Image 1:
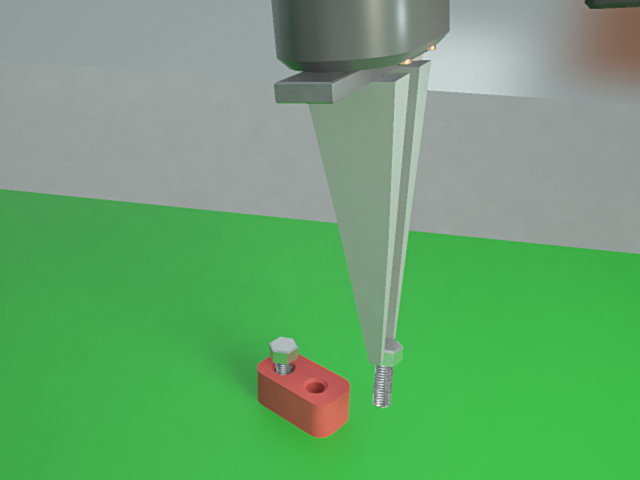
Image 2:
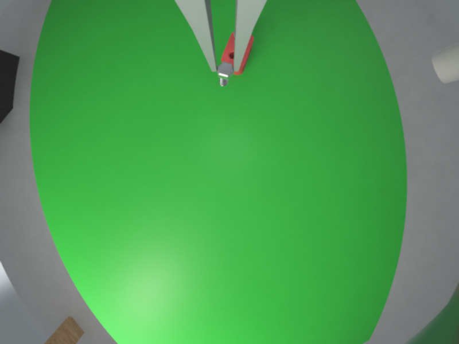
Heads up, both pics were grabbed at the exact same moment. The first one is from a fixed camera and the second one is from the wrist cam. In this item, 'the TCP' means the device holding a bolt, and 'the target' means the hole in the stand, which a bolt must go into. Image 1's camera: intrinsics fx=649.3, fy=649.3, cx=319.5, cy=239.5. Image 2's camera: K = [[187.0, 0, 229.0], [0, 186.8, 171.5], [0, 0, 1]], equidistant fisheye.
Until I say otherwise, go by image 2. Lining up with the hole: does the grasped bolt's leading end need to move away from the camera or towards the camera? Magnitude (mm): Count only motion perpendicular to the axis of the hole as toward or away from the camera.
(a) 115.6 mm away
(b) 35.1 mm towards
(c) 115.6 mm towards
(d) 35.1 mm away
d
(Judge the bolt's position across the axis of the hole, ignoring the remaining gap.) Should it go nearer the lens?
No
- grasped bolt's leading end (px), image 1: [381, 403]
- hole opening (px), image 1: [315, 385]
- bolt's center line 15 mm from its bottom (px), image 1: [383, 373]
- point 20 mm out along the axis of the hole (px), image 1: [316, 350]
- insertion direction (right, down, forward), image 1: [-0.03, 0.90, 0.43]
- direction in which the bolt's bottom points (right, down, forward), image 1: [-0.04, 0.94, 0.34]
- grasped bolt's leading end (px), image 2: [223, 82]
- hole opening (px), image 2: [234, 54]
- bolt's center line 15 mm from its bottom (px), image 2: [224, 75]
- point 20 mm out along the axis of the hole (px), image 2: [234, 44]
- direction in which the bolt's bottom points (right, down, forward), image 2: [-0.08, -0.09, 0.99]
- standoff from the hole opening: 9.0 mm
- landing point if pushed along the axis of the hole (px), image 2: [223, 85]
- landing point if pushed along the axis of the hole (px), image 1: [380, 419]
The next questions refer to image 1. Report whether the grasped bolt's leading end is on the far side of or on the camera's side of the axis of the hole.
camera's side
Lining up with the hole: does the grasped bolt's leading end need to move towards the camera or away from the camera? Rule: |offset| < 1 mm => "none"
away
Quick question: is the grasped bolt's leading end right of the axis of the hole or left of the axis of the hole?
right
